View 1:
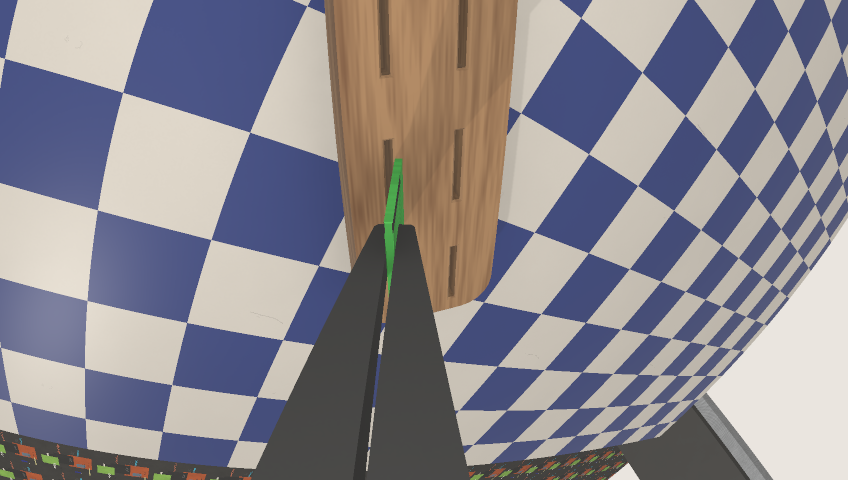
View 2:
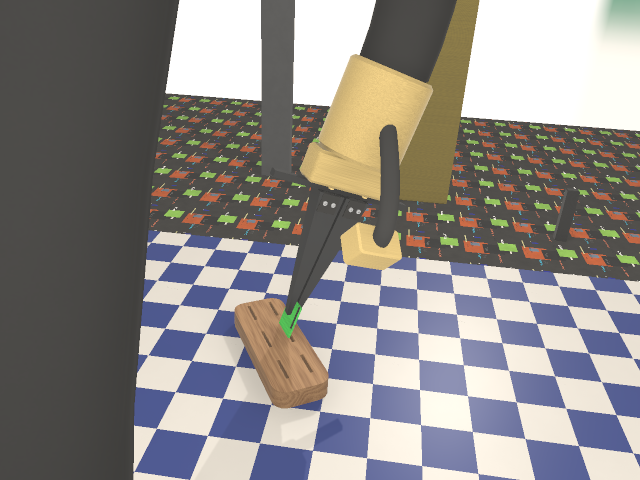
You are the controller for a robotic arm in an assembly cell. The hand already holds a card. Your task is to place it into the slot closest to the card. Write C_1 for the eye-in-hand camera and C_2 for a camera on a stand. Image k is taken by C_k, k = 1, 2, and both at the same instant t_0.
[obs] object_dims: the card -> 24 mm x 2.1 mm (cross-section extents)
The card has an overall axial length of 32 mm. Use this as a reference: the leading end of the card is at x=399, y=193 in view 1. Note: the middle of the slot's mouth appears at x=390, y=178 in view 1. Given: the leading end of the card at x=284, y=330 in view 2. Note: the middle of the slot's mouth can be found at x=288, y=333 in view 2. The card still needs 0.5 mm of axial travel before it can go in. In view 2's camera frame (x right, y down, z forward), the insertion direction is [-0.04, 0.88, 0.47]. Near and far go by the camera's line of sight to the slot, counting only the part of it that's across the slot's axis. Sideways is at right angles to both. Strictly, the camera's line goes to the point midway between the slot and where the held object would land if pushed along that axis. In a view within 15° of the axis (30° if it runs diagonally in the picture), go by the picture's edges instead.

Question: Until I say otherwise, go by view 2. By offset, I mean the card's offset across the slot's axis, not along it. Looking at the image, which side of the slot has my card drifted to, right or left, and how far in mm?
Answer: Left, 4 mm
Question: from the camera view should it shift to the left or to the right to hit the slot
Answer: to the right
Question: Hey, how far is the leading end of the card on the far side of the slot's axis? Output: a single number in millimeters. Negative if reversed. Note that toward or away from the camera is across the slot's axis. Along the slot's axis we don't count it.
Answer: +4
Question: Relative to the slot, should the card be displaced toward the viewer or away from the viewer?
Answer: Toward the viewer
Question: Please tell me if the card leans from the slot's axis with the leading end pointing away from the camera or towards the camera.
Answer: Towards
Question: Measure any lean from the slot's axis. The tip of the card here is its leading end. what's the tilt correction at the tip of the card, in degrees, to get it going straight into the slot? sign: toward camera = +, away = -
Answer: -7.5°
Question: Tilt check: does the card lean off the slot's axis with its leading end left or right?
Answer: Left
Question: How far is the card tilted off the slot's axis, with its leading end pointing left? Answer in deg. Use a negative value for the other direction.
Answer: +19.4
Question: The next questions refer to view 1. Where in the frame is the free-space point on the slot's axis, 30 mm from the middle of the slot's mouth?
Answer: x=424, y=237
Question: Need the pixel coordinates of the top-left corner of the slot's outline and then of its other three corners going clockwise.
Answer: x=384, y=141, x=393, y=140, x=395, y=211, x=388, y=213
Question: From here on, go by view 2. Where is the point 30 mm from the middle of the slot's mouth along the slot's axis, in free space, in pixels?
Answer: x=289, y=306
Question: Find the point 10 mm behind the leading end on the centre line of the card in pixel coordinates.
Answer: x=287, y=321
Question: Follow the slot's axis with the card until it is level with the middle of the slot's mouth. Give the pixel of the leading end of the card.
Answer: x=284, y=330
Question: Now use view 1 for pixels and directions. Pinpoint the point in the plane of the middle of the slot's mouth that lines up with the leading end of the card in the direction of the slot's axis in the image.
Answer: x=399, y=192
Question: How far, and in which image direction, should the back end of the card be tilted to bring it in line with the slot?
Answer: 18.9° to the right
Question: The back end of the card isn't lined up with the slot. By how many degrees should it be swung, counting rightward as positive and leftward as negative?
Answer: +18.9°
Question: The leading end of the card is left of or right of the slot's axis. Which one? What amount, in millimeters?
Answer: 0 mm
